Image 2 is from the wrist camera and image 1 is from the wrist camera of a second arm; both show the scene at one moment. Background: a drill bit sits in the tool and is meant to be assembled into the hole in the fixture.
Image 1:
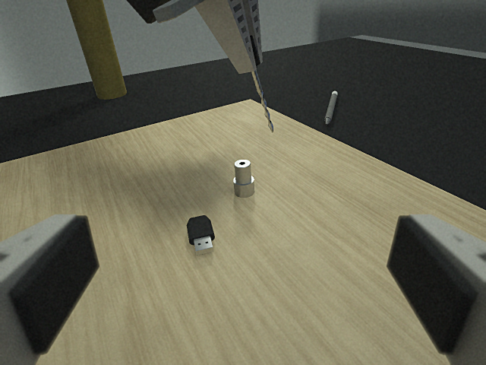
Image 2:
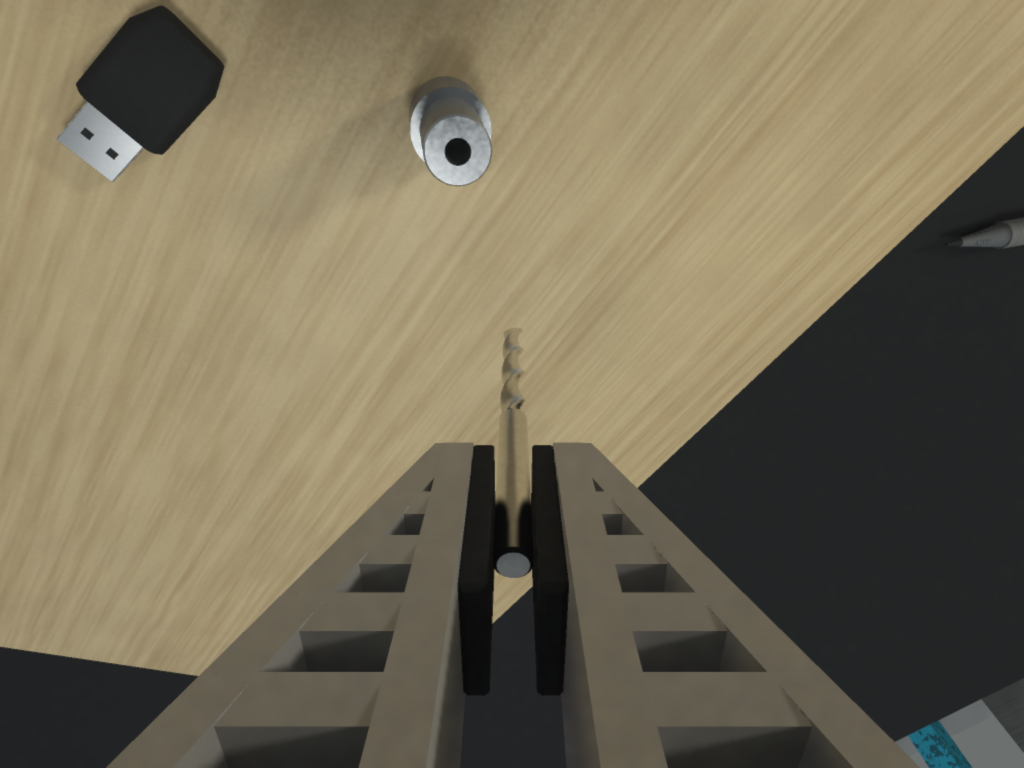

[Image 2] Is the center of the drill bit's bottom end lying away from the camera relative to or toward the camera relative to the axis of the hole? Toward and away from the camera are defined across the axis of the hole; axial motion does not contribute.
Away
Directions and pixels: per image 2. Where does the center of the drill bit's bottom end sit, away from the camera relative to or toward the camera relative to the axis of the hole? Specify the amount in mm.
Away, 25.6 mm
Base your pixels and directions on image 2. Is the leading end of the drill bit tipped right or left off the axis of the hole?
Right
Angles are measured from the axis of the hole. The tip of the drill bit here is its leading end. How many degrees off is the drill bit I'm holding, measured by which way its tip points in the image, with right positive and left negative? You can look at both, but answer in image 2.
6°
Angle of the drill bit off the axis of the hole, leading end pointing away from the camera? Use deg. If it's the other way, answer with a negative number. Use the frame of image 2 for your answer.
14
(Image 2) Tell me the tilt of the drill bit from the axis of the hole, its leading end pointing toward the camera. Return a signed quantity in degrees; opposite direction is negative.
-14
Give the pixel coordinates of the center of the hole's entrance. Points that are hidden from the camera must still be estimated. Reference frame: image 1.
(242, 163)
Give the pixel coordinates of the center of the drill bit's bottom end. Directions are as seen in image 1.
(272, 131)
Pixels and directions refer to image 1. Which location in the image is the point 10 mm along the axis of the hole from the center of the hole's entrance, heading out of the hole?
(241, 152)
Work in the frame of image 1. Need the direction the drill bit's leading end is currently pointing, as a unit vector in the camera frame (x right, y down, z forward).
[0.31, 0.76, 0.57]
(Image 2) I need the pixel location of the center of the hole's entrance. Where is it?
(458, 152)
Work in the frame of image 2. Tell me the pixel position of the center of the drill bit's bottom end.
(513, 332)
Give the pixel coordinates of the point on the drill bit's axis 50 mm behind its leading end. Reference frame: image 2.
(513, 494)
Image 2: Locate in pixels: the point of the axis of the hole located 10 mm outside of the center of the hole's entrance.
(462, 167)
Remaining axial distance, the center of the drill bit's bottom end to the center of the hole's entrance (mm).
28.7 mm
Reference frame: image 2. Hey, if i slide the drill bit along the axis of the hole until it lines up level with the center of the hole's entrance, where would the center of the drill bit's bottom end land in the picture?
(492, 265)
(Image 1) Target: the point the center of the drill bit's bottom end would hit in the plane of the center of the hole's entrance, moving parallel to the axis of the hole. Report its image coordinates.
(273, 164)
